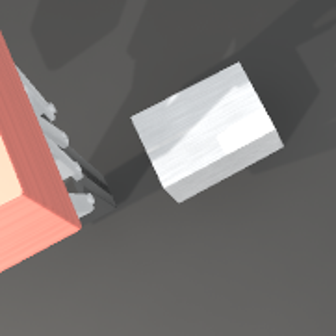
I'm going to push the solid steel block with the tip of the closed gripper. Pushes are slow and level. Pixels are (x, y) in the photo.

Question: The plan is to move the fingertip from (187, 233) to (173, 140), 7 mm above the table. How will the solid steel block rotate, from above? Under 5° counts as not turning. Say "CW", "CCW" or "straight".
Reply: CW
